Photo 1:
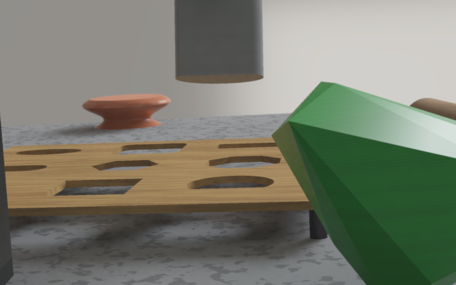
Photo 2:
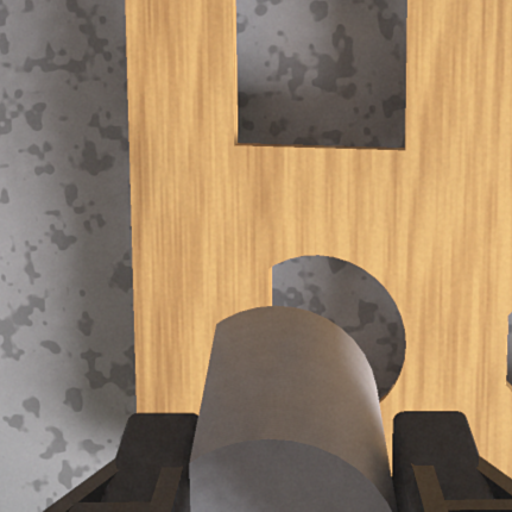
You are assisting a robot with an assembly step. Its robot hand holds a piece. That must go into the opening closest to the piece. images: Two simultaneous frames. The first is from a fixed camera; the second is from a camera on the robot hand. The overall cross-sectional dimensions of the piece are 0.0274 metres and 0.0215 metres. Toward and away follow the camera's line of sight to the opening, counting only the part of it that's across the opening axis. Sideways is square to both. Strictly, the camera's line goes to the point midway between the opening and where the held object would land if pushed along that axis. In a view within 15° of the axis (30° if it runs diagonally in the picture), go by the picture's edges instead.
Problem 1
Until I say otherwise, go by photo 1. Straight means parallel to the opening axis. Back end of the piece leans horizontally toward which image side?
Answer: Right
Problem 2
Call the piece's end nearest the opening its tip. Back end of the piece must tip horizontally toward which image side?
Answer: Left
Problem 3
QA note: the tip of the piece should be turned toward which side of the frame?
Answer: Right
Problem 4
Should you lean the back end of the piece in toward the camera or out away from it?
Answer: toward
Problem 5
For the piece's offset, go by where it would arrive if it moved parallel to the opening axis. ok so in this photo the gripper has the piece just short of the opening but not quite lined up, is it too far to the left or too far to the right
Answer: too far to the left
